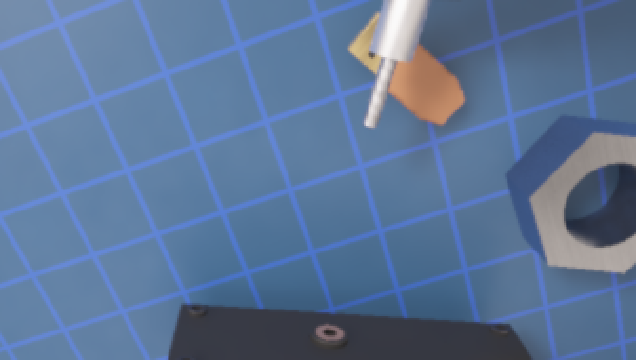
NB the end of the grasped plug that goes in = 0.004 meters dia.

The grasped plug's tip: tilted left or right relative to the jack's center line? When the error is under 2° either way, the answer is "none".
left
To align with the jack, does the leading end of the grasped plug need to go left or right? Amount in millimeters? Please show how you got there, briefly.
Tip at [369, 126], jack at [329, 332]
Gap along the axis ≈ 58.9 mm
Pushed straight in, it lands at [341, 324]
Its miss has a component of 10.1 px right
Scale that way ≈ 3.47 px/mm
Offset = 10.1 / 3.47 = 2.9 mm
Final answer: 2.9 mm left
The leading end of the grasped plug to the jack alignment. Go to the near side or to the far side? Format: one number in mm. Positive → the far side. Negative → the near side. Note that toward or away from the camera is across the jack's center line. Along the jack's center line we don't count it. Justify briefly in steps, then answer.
Tip at [369, 126], jack at [329, 332]
Gap along the axis ≈ 58.9 mm
Pushed straight in, it lands at [341, 324]
Its miss has a component of 10.0 px to the far side
Scale that way ≈ 1.79 px/mm
Offset = 10.0 / 1.79 = 5.6 mm
Final answer: -5.6
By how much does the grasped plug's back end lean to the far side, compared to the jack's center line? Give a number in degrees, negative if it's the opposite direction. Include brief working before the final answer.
If it were straight, the grasped plug would be seen about 77° from end-on
It's seen about 75° from end-on
Its back end leans 77 - 75 = 2° to the near side, so its tip points to the far side
Final answer: -2
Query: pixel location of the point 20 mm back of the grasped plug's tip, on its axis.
[393, 46]
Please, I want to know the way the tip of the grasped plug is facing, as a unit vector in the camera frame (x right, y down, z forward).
[-0.21, 0.85, 0.48]
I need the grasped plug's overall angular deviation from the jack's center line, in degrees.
9
